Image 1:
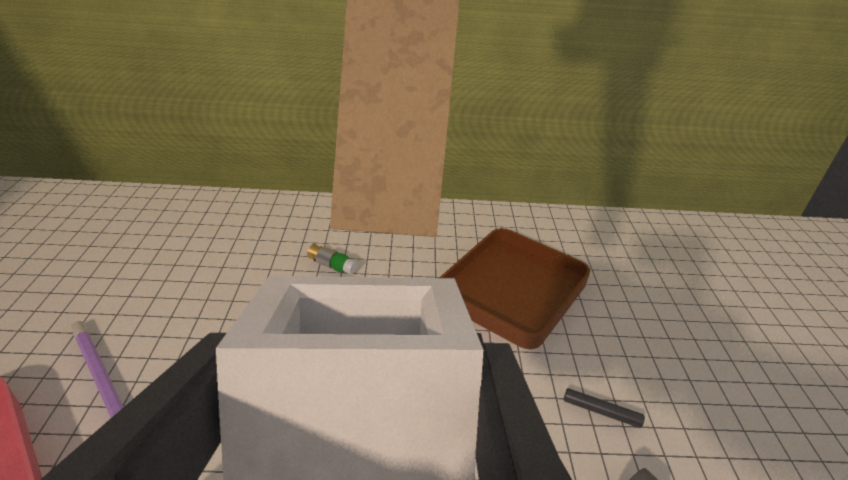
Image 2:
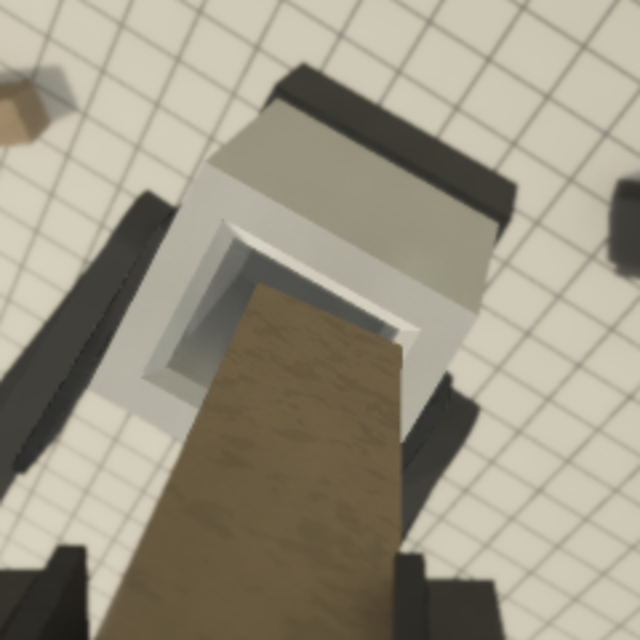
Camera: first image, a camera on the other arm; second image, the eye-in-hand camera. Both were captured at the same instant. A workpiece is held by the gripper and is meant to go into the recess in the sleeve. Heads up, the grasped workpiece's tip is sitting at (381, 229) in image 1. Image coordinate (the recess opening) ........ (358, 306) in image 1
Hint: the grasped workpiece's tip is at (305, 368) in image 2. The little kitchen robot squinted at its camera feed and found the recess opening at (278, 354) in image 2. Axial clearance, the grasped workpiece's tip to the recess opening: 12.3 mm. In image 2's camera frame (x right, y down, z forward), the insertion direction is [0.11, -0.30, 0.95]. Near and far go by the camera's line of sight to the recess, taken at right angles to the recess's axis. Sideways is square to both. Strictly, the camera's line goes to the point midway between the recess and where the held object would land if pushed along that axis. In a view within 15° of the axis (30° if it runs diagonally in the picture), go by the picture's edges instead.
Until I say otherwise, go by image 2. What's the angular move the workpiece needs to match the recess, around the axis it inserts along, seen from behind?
4 degrees clockwise
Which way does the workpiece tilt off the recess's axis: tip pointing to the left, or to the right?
Left
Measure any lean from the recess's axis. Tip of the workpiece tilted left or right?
Left
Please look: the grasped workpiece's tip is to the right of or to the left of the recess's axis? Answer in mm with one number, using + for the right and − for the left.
+3.6
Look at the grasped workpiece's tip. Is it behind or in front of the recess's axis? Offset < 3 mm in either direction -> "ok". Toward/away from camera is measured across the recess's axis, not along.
In front
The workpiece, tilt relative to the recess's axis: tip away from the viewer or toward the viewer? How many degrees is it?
7° away
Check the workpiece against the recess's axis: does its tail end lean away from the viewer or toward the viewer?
Toward
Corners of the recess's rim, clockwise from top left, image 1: (299, 287), (421, 289), (429, 329), (278, 328)
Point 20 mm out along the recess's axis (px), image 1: (359, 189)
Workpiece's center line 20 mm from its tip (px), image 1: (390, 113)
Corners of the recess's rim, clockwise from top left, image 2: (230, 241), (398, 335), (323, 462), (161, 372)
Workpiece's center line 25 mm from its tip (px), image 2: (287, 442)
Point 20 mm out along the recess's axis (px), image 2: (240, 417)
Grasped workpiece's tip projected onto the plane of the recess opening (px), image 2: (324, 332)
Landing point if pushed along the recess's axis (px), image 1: (379, 296)
